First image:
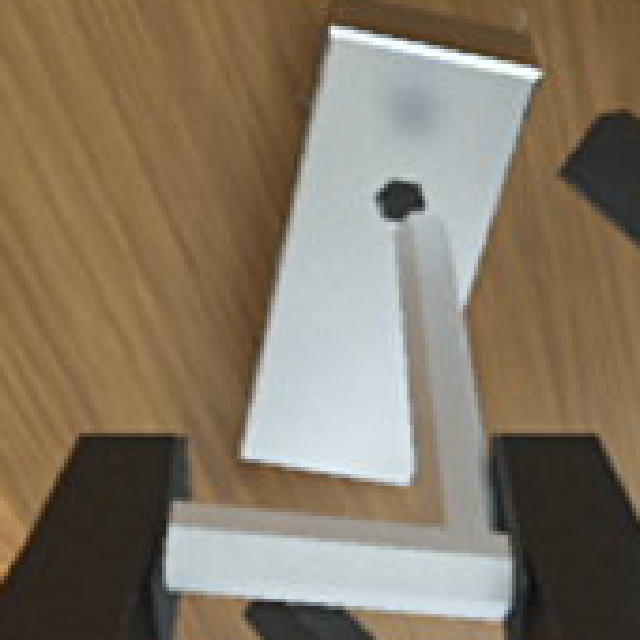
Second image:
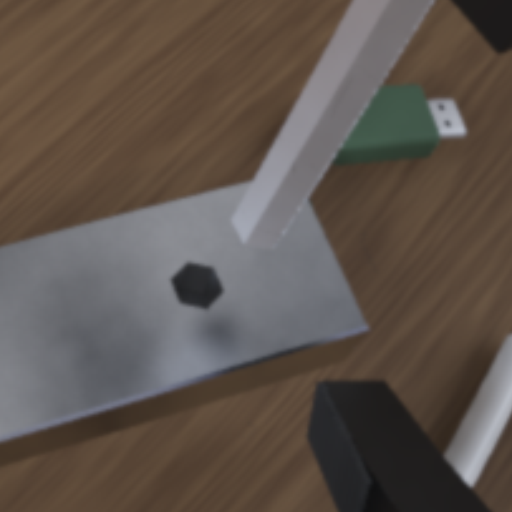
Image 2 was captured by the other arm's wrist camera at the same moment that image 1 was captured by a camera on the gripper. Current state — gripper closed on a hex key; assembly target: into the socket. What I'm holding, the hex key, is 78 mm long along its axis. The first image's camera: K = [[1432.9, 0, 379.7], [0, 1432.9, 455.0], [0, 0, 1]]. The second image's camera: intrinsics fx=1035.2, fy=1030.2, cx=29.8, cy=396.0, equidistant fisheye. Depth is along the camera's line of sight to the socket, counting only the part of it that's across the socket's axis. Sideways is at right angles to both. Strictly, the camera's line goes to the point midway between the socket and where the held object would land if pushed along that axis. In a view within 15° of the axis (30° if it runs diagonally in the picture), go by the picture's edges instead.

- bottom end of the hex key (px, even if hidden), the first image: (421, 235)
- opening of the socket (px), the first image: (400, 201)
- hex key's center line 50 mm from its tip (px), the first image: (446, 432)
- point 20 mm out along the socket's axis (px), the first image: (404, 276)
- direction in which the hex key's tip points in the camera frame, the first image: [-0.03, -0.53, 0.85]
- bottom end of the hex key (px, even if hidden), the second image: (257, 227)
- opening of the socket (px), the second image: (197, 285)
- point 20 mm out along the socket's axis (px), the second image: (222, 219)
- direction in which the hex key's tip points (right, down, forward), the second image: [-0.13, 0.37, 0.92]
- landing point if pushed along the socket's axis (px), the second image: (232, 283)
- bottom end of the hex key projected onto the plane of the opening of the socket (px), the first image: (417, 172)
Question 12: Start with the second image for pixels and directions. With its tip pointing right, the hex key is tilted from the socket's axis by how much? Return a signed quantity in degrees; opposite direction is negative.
-5
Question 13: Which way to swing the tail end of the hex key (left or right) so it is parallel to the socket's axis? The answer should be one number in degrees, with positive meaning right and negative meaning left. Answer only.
-5
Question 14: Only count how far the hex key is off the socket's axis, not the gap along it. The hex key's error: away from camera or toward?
Away from the camera.
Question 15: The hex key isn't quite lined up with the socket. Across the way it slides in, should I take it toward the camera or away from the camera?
toward
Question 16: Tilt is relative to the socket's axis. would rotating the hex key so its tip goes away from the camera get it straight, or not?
yes
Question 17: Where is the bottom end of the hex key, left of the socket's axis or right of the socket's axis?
right
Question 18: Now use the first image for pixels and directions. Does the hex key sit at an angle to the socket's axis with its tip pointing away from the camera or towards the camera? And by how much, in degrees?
away, 7 deg
